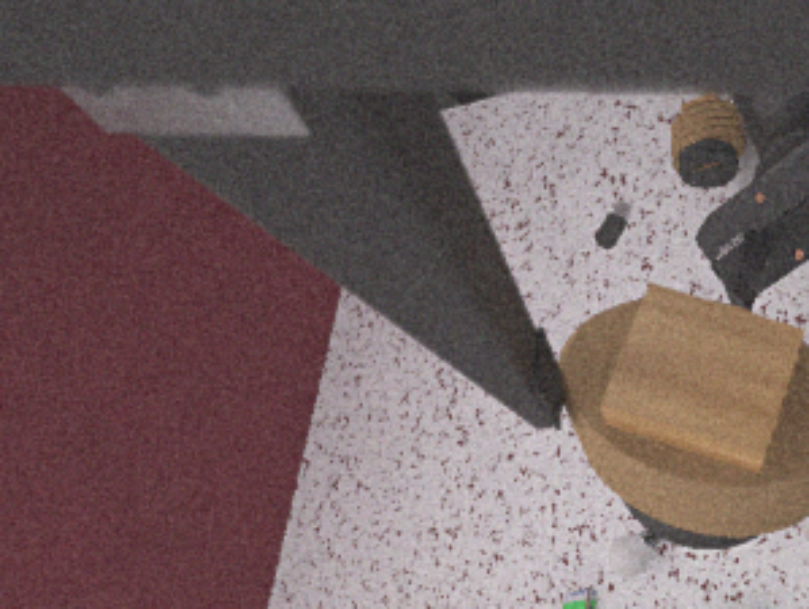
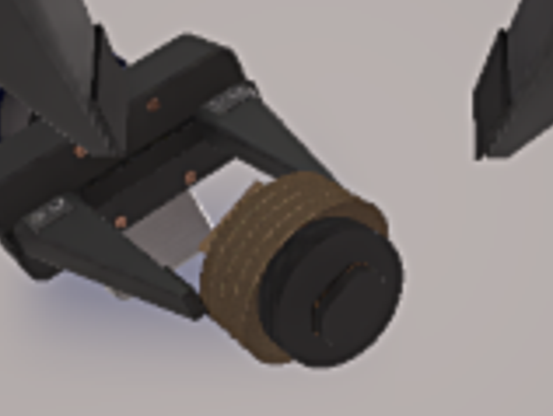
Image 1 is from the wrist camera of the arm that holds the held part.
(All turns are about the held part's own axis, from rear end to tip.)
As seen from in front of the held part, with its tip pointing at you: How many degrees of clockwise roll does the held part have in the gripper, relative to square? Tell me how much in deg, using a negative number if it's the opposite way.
-18
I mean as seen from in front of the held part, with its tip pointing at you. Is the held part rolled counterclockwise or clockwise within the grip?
counterclockwise
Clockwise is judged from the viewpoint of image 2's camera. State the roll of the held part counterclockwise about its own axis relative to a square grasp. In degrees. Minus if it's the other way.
+18
